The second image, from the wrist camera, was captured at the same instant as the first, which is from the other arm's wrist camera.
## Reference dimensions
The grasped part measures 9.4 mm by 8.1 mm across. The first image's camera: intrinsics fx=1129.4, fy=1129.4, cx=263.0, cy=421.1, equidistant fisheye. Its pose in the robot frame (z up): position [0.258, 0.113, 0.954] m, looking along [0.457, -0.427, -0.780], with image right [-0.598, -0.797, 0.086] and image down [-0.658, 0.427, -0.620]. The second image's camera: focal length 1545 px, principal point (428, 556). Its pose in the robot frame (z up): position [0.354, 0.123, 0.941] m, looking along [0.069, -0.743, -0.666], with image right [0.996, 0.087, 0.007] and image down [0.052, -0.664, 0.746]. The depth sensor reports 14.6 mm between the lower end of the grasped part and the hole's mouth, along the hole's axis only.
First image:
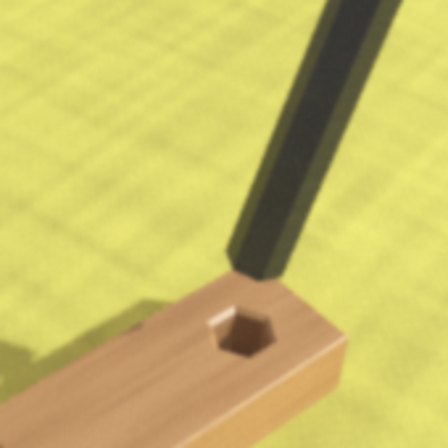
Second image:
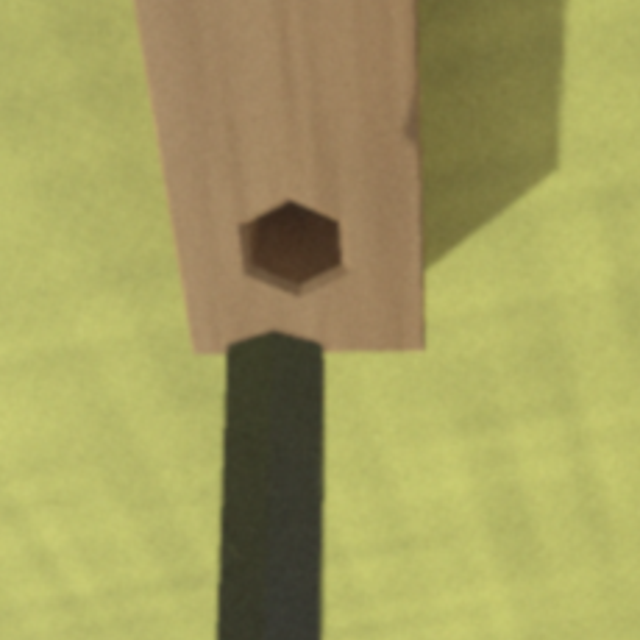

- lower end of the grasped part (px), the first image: (252, 267)
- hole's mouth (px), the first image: (241, 331)
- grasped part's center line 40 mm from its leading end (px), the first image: (355, 21)
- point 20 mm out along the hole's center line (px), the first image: (251, 237)
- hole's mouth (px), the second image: (294, 248)
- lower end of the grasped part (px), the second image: (277, 352)
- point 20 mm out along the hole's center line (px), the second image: (282, 395)
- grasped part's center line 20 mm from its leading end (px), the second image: (272, 572)
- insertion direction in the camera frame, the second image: [-0.01, -0.75, 0.67]
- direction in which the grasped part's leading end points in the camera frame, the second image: [-0.01, -0.94, 0.35]
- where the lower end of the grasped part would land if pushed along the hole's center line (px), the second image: (286, 248)
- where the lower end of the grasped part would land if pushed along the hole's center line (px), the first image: (244, 334)
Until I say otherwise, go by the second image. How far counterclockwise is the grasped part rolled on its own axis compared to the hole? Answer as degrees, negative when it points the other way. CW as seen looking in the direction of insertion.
-1
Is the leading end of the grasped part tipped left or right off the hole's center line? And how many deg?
left, 3 degrees
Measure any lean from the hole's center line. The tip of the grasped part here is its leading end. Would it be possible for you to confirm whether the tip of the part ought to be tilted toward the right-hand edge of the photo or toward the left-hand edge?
It ought to be tilted toward the right-hand edge.
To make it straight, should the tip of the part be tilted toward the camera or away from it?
The tip should be tilted 21° away from the camera.
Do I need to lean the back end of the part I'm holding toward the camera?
Yes.
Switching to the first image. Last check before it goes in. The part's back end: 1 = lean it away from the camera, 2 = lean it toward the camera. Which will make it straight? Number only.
2
